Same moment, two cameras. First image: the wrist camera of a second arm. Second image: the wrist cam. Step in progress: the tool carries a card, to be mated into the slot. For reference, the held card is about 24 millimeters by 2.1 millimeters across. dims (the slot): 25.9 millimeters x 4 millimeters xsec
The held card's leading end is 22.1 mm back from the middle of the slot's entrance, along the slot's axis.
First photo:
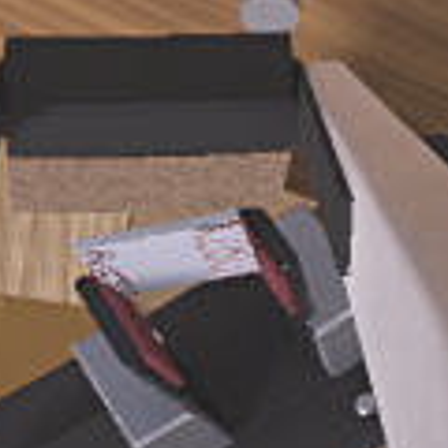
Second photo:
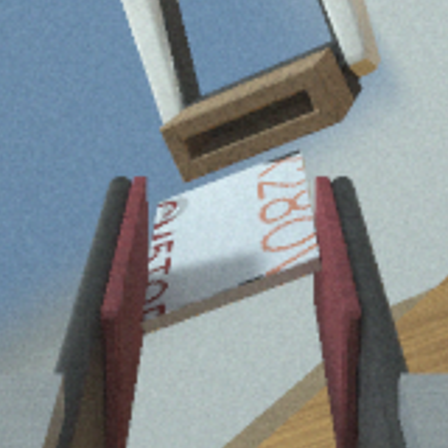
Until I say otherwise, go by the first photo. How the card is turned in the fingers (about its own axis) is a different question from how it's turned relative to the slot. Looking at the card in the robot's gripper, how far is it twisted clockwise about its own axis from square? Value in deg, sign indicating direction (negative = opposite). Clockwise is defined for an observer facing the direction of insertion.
-22

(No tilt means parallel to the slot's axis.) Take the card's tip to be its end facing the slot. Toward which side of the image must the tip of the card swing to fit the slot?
Right

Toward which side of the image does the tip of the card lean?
Left

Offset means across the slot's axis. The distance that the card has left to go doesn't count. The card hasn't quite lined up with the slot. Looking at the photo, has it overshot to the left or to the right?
It has overshot to the right.

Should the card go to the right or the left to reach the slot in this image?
The left

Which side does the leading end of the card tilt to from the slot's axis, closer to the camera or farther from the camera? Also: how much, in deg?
closer, 13°

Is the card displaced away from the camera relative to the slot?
Yes

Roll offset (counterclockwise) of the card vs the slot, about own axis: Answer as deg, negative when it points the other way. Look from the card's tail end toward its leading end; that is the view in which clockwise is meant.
-5

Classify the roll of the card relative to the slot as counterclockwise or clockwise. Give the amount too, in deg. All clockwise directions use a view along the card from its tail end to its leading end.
clockwise, 5°
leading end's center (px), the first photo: (155, 230)
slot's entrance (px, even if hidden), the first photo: (143, 175)
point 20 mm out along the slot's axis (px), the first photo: (138, 245)
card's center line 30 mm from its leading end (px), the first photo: (187, 275)
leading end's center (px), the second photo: (231, 181)
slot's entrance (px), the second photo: (247, 126)
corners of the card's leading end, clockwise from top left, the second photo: (158, 202), (299, 148), (304, 160), (163, 213)
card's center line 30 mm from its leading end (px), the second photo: (231, 287)
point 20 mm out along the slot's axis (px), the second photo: (212, 162)
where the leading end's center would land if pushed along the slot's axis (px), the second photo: (267, 138)
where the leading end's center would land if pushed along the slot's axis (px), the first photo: (162, 153)

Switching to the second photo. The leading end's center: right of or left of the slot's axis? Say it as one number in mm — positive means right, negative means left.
3.8

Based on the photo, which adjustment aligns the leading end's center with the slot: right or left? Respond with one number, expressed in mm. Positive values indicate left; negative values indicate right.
3.8
